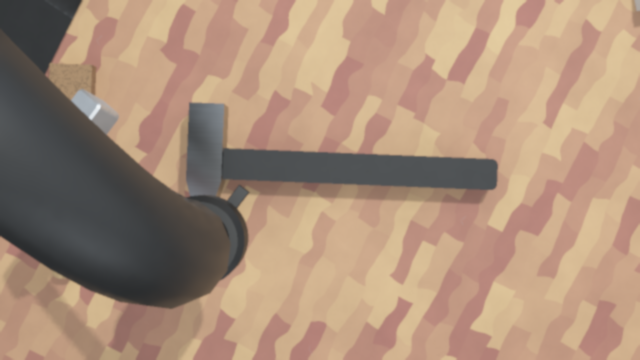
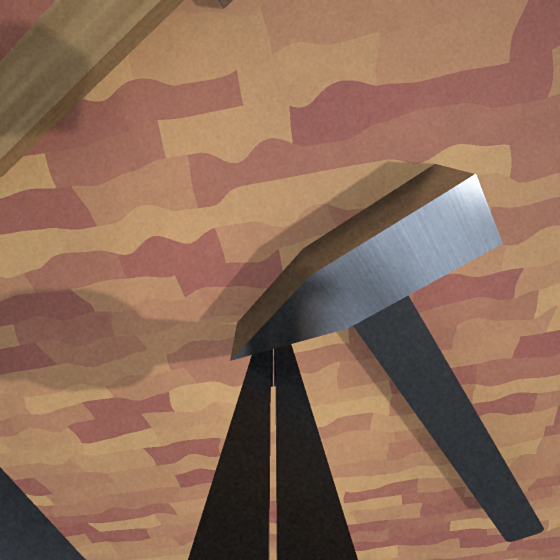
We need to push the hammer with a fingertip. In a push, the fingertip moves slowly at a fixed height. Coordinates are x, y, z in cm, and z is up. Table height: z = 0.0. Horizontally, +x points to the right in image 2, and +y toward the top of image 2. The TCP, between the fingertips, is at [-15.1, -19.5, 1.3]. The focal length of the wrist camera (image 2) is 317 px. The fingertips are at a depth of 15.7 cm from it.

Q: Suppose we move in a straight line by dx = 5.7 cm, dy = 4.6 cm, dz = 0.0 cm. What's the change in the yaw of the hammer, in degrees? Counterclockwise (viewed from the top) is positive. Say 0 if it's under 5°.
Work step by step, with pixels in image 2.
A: The push goes from [273, 353] to [404, 267].
In image 2, it goes mostly right.
The center of mass is at [377, 290].
The push's line passes through the center of mass.
Pushing right, through the center of mass, slides it with almost no turn.
Answer: 0
